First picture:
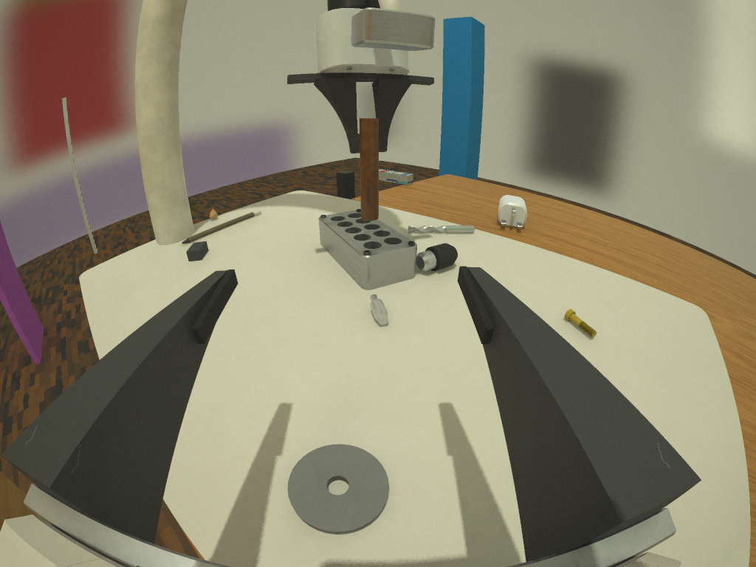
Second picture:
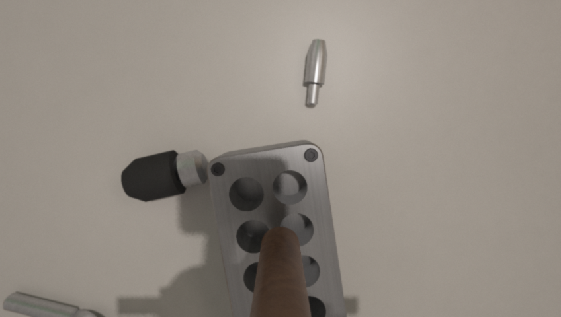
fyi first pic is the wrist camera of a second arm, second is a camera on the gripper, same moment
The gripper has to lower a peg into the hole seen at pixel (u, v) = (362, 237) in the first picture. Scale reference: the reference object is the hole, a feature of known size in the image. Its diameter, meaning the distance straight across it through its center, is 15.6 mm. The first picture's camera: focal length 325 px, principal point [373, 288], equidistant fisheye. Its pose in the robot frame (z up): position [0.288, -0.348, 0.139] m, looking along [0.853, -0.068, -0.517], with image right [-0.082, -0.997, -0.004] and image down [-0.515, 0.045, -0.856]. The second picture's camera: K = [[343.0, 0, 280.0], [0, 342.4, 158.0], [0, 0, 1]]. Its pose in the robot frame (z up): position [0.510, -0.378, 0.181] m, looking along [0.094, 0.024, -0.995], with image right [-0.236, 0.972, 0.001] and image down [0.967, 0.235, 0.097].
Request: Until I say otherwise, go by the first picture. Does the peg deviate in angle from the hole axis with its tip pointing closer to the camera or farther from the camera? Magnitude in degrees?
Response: 0 degrees

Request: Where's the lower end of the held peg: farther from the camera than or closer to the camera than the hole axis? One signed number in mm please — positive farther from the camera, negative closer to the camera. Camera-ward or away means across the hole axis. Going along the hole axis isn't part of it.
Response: 3

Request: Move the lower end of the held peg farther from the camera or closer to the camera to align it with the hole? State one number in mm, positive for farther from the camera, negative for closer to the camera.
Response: -3
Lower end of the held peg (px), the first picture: [369, 217]
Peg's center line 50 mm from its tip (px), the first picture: [369, 161]
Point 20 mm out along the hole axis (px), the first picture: [361, 215]
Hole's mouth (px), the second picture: [296, 230]
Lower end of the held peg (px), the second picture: [280, 244]
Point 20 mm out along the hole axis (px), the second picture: [298, 245]
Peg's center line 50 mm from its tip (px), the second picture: [280, 312]
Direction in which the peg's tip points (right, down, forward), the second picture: [0.00, -0.10, 1.00]
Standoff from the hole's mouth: 17 mm
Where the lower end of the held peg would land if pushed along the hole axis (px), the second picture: [280, 231]
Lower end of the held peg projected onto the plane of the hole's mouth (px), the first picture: [369, 235]
